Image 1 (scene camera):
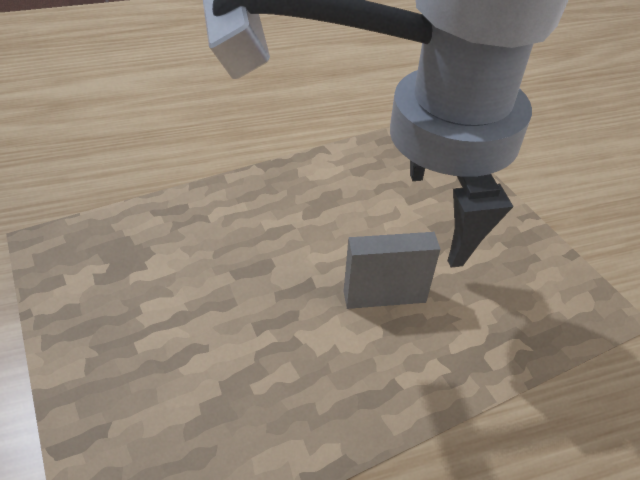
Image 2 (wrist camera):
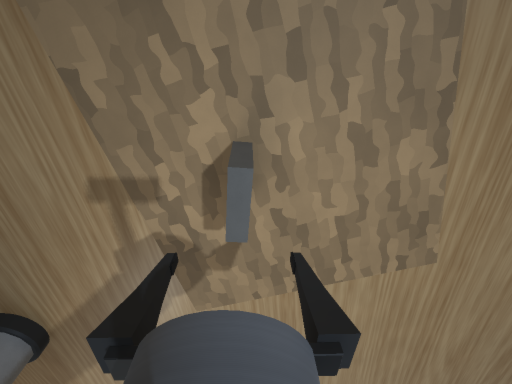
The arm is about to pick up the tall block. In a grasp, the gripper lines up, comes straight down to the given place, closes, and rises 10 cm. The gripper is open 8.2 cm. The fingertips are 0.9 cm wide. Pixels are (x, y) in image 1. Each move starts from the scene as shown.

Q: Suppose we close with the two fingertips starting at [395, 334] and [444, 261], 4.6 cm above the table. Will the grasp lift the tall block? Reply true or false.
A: false

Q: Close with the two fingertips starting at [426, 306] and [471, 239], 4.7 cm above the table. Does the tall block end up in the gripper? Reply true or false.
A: false

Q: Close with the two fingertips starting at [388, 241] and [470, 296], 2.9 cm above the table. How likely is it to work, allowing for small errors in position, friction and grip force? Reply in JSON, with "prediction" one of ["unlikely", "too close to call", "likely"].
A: {"prediction": "too close to call"}
